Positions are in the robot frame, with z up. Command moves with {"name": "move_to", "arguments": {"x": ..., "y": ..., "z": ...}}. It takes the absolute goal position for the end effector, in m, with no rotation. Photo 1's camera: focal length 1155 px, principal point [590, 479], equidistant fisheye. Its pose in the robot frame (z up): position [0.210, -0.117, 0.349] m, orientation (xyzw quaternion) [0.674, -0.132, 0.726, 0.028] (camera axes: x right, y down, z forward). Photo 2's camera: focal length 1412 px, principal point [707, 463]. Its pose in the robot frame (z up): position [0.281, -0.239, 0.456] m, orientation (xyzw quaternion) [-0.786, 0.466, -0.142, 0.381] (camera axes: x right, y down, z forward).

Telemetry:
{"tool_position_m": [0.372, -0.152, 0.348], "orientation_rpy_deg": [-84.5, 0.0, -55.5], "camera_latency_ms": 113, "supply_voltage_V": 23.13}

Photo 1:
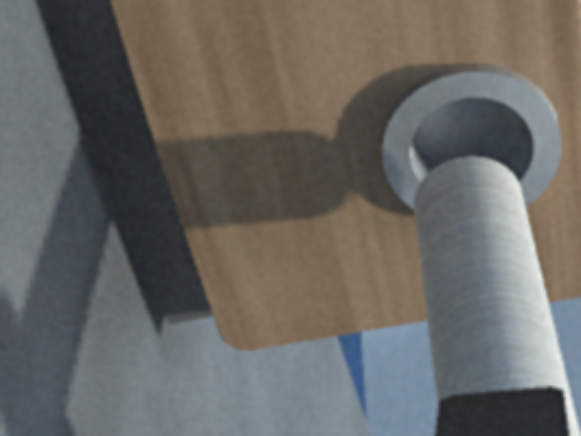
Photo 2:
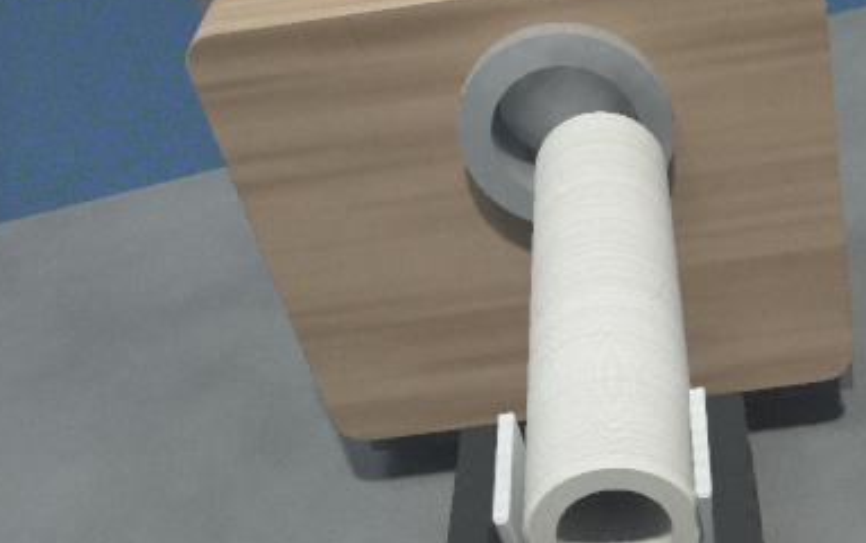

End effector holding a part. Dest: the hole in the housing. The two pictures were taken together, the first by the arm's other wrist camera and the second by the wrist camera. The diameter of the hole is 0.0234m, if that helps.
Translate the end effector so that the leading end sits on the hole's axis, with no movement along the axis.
{"name": "move_to", "arguments": {"x": 0.369, "y": -0.148, "z": 0.350}}

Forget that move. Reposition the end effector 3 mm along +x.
{"name": "move_to", "arguments": {"x": 0.375, "y": -0.152, "z": 0.348}}
